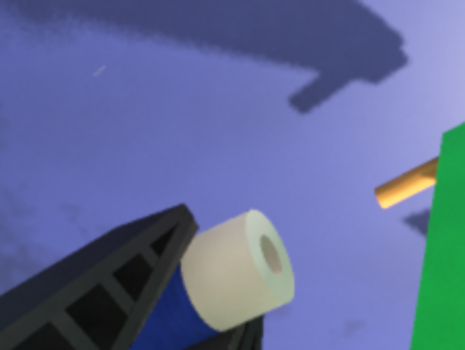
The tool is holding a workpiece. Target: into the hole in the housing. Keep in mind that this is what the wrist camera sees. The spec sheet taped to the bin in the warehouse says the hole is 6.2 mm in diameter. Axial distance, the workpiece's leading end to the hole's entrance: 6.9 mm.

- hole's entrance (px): [271, 255]
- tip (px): [380, 198]
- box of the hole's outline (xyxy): [260, 234, 281, 275]
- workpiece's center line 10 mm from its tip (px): [414, 180]
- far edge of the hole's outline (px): [277, 251]
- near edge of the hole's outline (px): [264, 258]
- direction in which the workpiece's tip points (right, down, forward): [-0.86, 0.46, 0.22]
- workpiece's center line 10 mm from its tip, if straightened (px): [415, 182]
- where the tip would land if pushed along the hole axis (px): [355, 209]
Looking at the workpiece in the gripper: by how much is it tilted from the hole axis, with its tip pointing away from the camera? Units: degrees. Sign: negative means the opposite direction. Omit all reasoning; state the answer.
8
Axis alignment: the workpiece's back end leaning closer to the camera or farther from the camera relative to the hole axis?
closer
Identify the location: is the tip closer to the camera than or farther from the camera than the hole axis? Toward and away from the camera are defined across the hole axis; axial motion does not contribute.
farther
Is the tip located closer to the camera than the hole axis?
no
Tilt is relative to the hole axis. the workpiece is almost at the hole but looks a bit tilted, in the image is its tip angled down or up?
its tip is angled down.
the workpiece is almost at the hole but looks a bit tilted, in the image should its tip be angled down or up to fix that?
its tip should be angled up.
